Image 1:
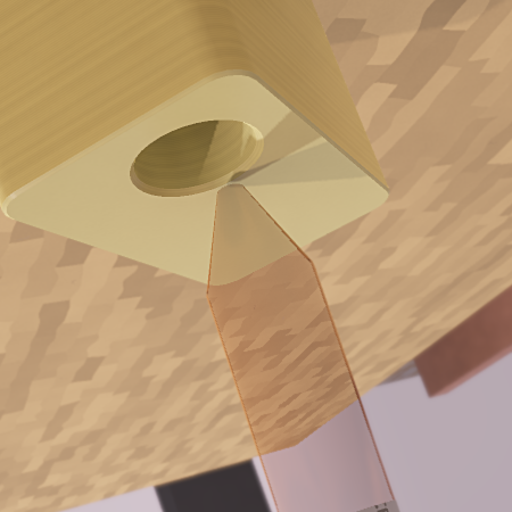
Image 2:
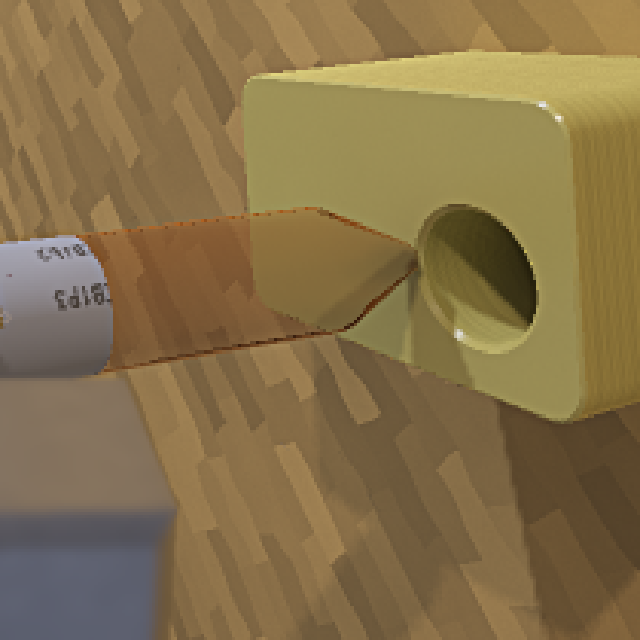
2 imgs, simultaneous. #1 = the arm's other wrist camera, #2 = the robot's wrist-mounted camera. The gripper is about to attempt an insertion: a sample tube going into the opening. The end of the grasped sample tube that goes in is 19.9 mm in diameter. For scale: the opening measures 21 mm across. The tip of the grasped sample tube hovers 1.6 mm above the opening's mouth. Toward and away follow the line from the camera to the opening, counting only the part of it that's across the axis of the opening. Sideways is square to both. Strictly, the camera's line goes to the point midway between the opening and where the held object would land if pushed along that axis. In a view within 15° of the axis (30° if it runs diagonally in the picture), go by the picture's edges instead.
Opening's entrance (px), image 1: (198, 160)
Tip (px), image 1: (230, 190)
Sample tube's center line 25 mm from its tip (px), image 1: (273, 318)
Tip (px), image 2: (407, 257)
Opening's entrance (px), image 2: (472, 277)
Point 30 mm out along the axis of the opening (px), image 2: (320, 310)
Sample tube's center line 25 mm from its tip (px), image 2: (285, 274)
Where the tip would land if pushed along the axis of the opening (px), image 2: (414, 255)
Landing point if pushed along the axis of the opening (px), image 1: (227, 182)

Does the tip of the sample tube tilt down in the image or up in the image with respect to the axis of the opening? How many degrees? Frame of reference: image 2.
2 degrees down

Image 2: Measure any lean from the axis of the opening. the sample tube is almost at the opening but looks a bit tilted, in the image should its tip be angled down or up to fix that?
its tip should be angled up.

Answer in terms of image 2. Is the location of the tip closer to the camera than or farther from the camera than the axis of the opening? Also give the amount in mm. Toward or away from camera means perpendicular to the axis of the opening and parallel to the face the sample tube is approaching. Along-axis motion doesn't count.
10.3 mm farther

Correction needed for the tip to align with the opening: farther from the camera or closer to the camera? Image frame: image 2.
Closer

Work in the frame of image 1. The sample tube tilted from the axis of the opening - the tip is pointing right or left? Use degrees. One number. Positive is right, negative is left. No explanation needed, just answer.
2

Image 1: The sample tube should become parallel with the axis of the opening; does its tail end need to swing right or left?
Right
